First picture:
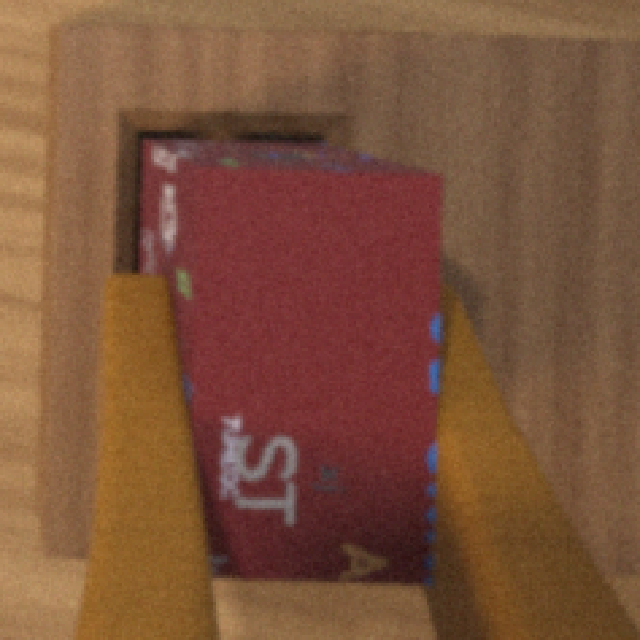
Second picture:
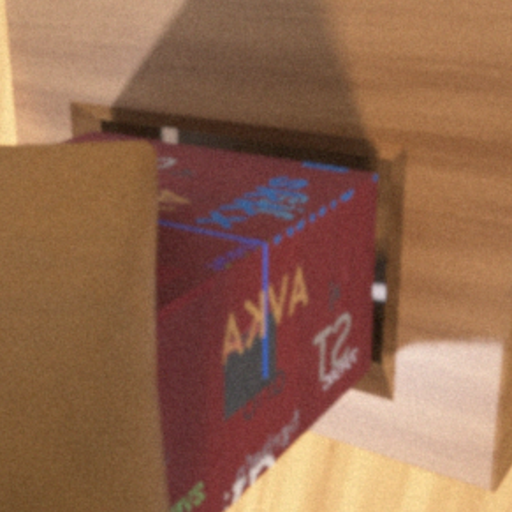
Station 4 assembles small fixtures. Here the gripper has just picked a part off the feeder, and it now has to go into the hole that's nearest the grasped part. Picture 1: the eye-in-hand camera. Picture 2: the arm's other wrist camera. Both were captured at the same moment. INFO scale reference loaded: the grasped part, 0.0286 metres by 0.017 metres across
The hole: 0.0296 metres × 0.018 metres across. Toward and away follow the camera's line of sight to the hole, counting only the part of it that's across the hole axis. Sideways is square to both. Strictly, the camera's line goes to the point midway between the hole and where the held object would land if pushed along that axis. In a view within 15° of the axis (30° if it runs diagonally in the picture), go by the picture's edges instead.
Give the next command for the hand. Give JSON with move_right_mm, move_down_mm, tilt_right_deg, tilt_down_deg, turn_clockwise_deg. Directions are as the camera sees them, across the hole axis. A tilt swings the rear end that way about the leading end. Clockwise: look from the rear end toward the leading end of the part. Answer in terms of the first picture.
{"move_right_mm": 0.1, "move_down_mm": -0.4, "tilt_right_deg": 0, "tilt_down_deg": 0, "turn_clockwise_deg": 0}
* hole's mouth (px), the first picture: (231, 291)
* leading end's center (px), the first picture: (230, 295)
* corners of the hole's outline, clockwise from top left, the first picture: (139, 129), (331, 135), (323, 453), (130, 447)
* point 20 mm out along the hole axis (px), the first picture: (274, 330)
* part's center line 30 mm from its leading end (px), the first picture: (300, 362)
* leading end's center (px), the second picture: (223, 242)
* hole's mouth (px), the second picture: (220, 240)
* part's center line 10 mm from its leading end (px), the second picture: (156, 281)
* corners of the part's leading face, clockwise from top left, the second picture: (93, 130), (378, 173), (370, 369), (103, 295)
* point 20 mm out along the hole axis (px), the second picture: (73, 325)
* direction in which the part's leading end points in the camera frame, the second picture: [0.59, -0.29, 0.75]
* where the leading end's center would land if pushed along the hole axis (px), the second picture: (224, 241)
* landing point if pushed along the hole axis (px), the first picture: (230, 295)
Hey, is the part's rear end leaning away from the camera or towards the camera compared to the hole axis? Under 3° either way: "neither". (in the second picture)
neither
